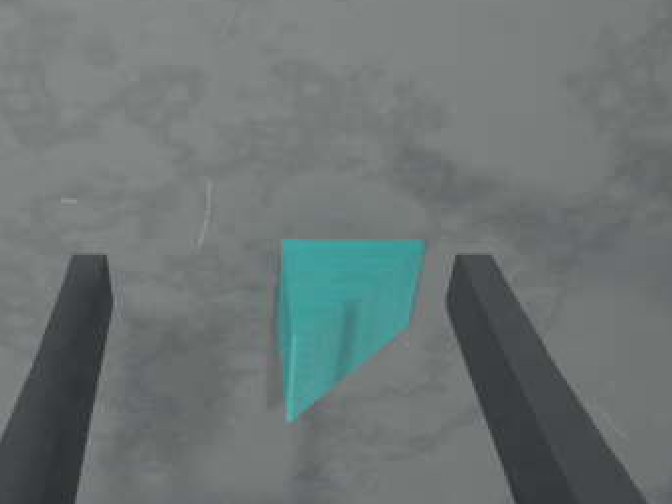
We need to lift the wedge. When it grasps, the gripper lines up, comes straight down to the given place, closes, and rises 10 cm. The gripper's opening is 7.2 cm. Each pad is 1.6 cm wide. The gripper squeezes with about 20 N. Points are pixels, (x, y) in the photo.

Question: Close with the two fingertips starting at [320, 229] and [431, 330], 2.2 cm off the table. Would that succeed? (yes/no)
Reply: no
